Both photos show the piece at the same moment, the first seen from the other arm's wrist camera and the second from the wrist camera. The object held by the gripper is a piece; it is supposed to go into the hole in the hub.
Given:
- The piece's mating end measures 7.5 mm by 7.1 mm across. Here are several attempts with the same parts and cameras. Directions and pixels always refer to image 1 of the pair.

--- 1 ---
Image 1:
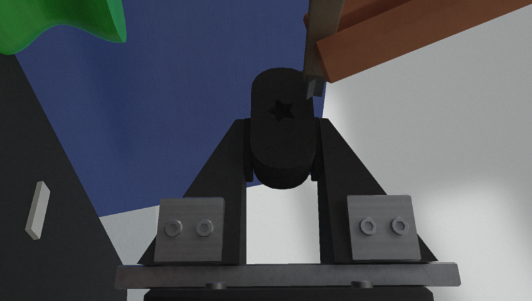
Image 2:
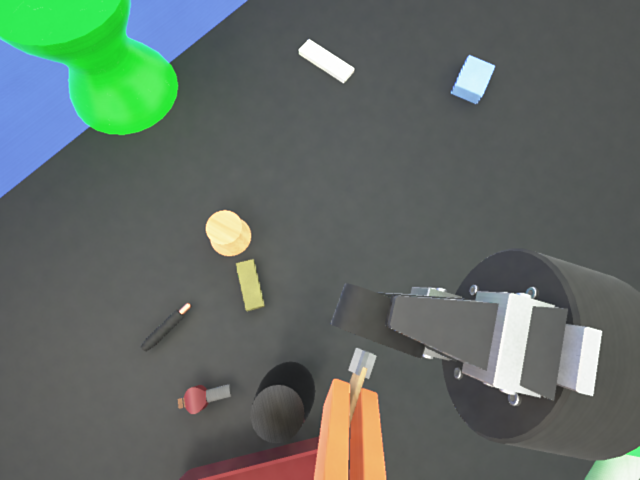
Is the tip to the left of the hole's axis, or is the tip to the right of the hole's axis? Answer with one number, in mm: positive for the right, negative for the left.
8.2

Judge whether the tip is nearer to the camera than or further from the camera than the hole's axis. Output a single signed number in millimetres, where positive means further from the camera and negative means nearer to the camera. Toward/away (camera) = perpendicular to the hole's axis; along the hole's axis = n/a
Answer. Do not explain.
5.6

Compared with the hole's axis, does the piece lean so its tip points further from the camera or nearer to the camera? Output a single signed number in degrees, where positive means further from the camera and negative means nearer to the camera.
0

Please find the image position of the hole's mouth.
(281, 110)

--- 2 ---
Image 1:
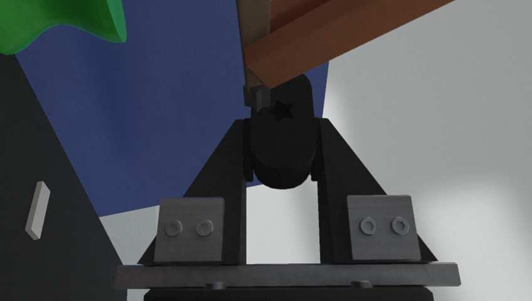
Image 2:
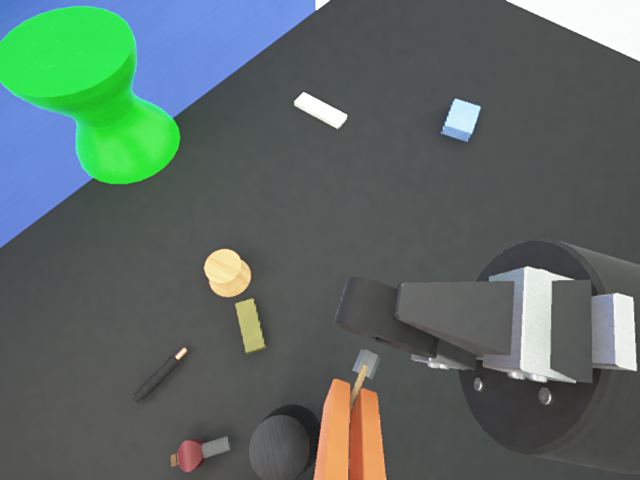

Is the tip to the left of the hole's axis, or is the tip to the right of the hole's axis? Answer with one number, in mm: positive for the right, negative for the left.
-7.1

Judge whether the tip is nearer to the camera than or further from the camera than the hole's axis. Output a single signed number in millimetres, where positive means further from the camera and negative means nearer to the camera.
-0.4

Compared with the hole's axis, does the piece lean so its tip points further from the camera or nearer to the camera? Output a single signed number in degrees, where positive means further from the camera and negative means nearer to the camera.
-8

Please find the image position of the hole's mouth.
(281, 110)

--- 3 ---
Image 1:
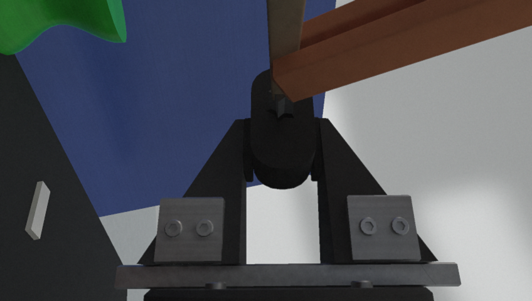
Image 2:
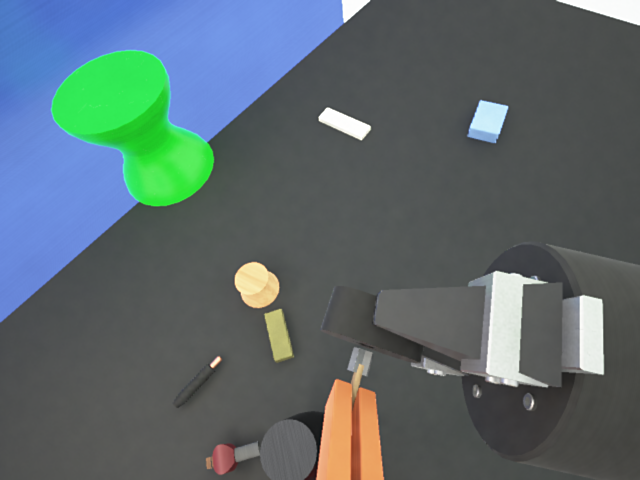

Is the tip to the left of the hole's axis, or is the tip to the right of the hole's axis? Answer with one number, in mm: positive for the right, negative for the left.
0.0

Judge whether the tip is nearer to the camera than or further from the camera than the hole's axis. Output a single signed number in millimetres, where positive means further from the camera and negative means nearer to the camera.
0.0

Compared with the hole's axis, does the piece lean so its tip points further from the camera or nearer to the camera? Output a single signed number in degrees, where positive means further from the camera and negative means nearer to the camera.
0

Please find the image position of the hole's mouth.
(281, 110)

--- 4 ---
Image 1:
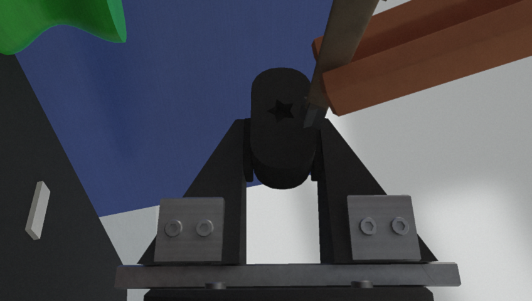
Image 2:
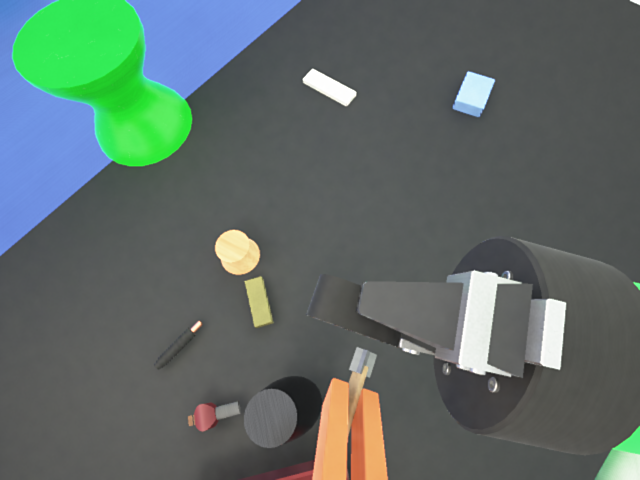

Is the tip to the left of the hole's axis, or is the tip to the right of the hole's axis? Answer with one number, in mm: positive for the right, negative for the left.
8.9

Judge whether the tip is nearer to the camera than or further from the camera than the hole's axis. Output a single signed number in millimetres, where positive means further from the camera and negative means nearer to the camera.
-5.5

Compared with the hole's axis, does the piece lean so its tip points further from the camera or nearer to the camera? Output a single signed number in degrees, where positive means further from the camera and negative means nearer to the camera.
-4

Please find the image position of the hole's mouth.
(281, 110)

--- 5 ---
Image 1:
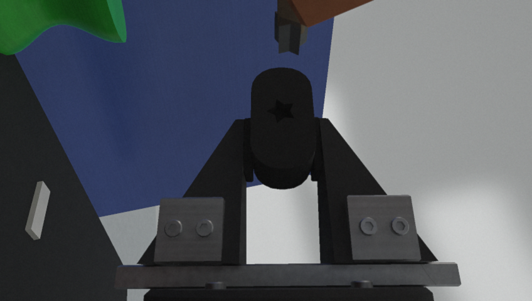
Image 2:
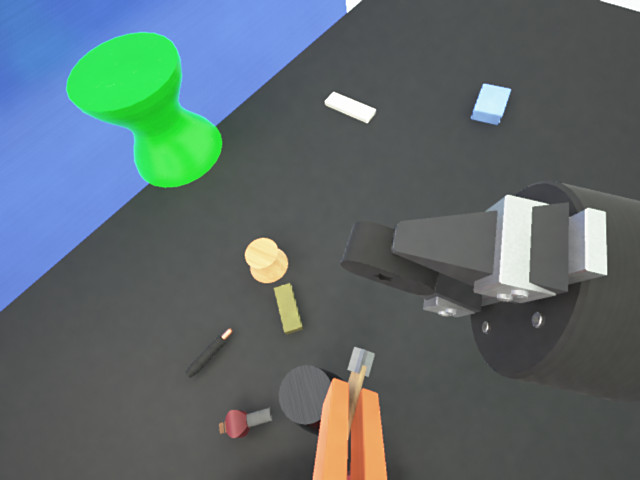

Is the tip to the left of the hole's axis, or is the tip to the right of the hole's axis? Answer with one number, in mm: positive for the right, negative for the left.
1.3

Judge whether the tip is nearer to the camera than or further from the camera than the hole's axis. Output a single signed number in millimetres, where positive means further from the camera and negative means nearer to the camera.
-0.3

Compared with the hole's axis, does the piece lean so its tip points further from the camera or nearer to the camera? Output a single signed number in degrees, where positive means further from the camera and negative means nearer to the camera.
0

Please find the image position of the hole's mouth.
(281, 110)

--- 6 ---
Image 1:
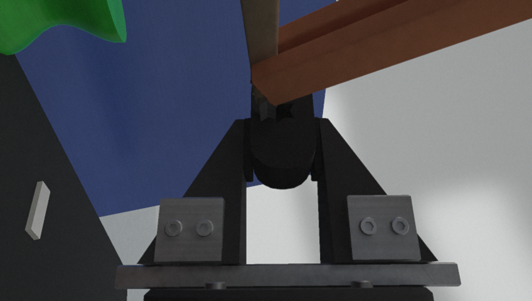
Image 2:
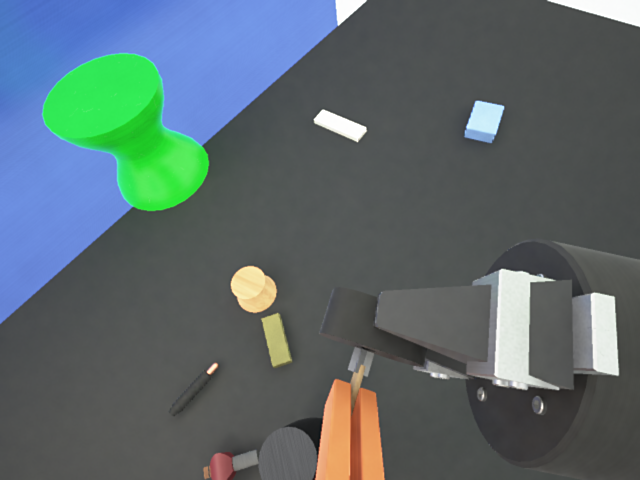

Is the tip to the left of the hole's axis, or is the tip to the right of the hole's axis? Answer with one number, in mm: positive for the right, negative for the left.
-4.6

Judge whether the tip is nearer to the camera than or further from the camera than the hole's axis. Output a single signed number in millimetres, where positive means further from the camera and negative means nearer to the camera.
-0.6

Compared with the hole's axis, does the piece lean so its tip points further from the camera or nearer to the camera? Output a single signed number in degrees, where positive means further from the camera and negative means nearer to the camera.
-2

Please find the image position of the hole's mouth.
(281, 110)
